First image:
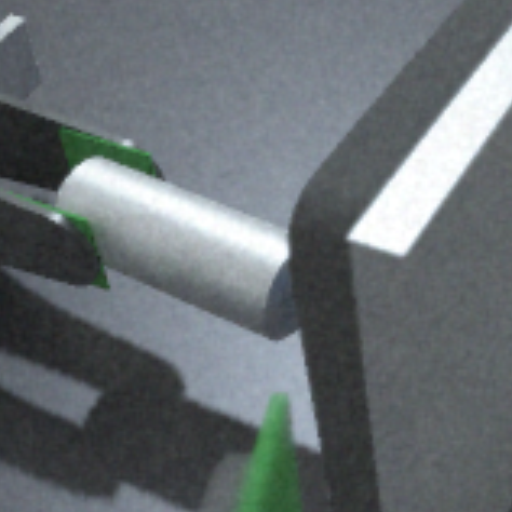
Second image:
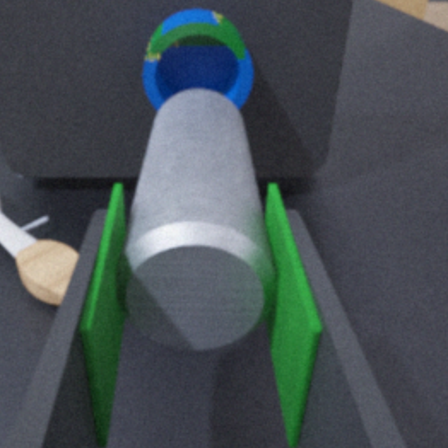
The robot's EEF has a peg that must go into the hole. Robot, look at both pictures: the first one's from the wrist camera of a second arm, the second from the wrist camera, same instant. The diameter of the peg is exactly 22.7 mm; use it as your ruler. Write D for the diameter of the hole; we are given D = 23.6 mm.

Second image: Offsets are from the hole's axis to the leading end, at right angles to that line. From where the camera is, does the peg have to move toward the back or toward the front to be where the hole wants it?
front

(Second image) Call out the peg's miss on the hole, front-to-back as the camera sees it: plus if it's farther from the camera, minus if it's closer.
+9 mm

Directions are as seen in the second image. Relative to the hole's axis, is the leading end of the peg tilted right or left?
right

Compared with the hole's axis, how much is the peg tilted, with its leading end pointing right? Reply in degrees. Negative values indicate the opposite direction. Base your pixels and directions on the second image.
2

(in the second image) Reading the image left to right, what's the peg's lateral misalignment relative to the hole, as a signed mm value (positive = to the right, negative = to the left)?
-1 mm

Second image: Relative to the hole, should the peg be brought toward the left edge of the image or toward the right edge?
It should be brought toward the right edge.

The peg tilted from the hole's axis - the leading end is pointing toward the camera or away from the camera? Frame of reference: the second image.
away

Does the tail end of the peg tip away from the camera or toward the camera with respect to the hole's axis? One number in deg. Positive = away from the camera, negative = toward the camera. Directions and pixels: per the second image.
-3
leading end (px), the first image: (301, 294)
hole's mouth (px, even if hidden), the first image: (363, 287)
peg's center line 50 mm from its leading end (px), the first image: (117, 217)
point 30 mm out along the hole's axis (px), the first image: (237, 245)
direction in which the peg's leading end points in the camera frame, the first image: [0.90, 0.36, -0.24]
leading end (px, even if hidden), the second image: (198, 129)
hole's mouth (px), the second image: (197, 77)
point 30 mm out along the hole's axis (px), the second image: (201, 122)
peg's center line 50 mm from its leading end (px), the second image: (195, 248)
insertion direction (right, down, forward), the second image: [-0.01, -0.48, 0.88]
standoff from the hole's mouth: 15 mm
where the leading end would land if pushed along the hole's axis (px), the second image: (197, 106)
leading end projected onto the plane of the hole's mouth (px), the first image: (366, 316)

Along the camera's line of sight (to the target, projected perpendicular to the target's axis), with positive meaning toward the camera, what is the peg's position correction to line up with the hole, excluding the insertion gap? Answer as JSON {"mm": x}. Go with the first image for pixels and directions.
{"mm": 7}

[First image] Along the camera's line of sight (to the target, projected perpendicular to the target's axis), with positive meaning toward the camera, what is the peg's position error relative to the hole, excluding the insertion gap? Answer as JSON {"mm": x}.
{"mm": -7}
